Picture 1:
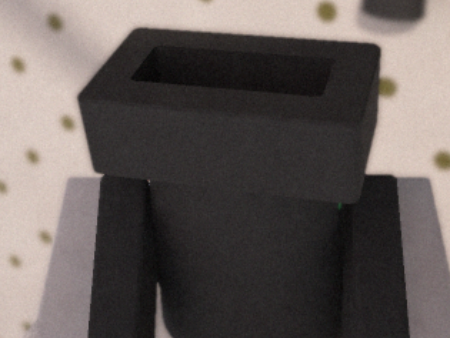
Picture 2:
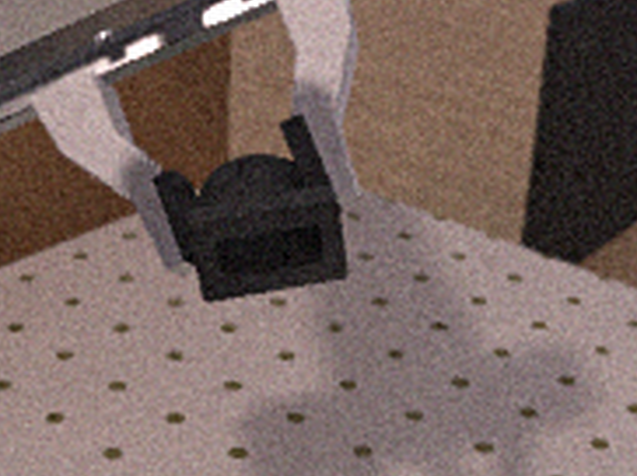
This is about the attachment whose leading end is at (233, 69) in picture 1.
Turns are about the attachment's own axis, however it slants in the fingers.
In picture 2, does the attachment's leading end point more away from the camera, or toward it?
toward
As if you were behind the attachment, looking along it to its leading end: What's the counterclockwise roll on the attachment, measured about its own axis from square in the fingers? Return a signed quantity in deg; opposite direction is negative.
+15
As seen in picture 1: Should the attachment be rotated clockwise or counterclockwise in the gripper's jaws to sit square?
counterclockwise
